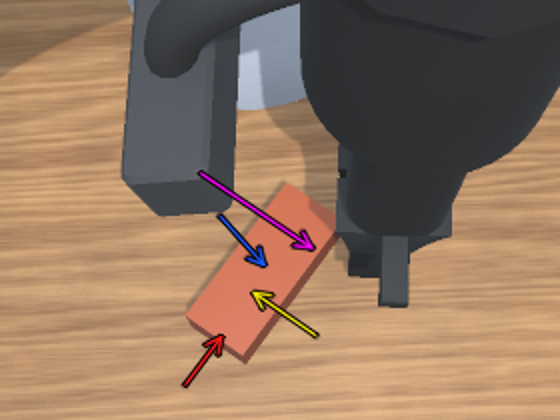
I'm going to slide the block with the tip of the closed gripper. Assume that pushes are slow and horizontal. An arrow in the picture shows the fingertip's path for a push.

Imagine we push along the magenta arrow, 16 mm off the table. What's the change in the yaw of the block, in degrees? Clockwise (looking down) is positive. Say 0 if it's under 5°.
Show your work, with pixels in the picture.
The push goes from (200, 173) to (311, 247).
In the picture, it goes mostly right.
The center of mass is at (266, 274). Projected to the push's height, it's at (265, 269).
The push's line passes above the center of mass.
Pushing right, above the center of mass, turns it clockwise.
Answer: 46
